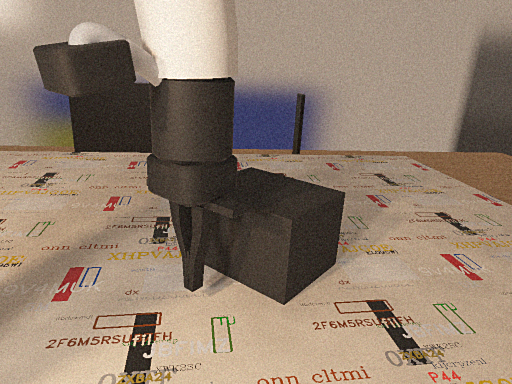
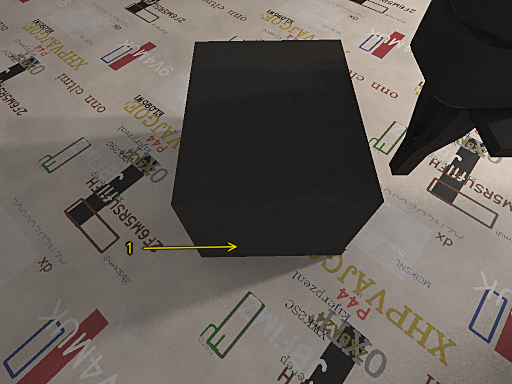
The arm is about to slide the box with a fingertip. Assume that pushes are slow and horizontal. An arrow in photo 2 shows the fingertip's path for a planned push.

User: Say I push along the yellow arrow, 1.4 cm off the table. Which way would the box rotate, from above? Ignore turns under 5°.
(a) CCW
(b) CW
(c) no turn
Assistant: a
